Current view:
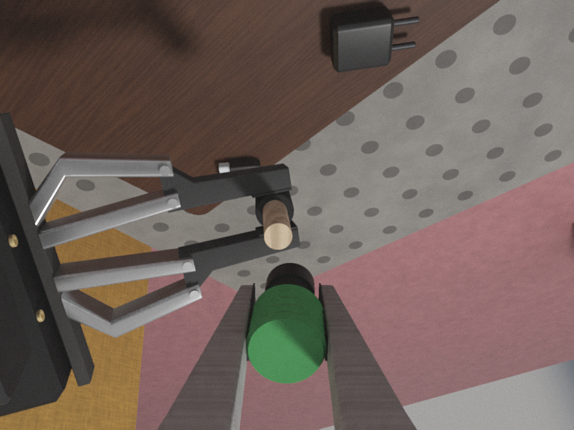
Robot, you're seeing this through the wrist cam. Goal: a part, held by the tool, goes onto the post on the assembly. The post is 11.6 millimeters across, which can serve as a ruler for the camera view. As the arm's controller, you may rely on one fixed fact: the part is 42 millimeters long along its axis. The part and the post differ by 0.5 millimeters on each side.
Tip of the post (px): (278, 236)
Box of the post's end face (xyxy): [264, 223, 292, 249]
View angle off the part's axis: 27°
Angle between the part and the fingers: 4°
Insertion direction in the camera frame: [-0.07, -0.30, 0.95]
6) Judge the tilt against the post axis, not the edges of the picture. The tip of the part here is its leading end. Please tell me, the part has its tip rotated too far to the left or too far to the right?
Too far to the right.
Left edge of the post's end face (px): (264, 238)
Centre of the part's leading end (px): (290, 284)
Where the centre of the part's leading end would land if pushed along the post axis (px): (285, 256)
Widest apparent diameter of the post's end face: 28 px
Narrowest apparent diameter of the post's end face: 26 px
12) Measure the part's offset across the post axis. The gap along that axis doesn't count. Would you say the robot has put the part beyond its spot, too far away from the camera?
Yes
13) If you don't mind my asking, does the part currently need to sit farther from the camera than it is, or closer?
closer
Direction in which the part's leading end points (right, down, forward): [0.04, -0.31, 0.95]
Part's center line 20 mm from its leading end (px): (288, 312)
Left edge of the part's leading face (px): (266, 286)
